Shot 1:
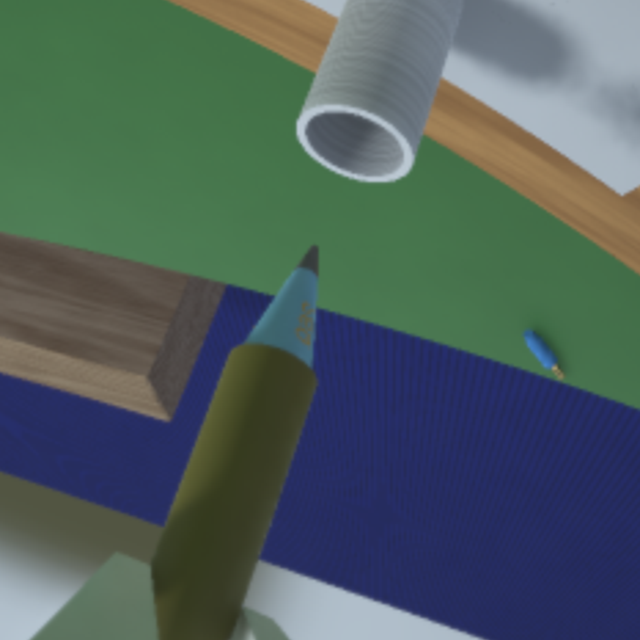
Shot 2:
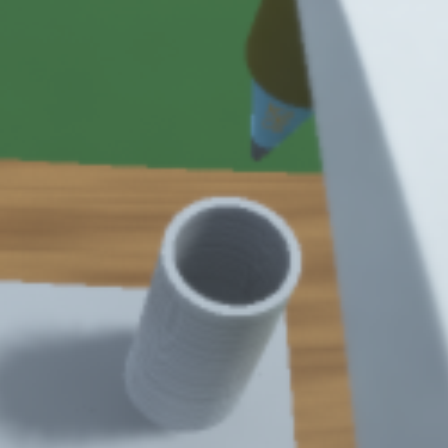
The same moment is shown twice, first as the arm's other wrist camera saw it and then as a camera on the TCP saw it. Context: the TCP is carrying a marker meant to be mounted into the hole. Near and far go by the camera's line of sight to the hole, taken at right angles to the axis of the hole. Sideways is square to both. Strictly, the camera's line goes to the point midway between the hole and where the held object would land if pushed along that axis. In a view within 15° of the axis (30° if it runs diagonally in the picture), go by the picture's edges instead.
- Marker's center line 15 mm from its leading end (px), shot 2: [282, 101]

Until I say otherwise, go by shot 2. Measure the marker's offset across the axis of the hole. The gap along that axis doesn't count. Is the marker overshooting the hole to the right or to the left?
left

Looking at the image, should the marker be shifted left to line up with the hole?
No
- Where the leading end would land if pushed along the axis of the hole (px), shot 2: [227, 238]

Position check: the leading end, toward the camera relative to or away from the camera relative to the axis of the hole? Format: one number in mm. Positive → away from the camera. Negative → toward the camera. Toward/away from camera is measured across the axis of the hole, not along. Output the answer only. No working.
2

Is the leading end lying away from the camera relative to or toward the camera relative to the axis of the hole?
Away
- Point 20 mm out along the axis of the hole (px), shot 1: [320, 236]
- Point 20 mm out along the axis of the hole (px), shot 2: [260, 176]

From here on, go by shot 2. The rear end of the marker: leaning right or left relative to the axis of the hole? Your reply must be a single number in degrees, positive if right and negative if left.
4

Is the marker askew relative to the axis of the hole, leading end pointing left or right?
Left
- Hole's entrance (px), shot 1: [354, 144]
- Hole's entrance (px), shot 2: [232, 254]
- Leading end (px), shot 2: [256, 156]
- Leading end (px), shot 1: [315, 247]

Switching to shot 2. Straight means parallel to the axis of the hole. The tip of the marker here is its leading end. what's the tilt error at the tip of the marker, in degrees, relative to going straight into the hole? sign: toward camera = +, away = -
-8°
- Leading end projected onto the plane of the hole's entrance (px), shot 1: [350, 153]
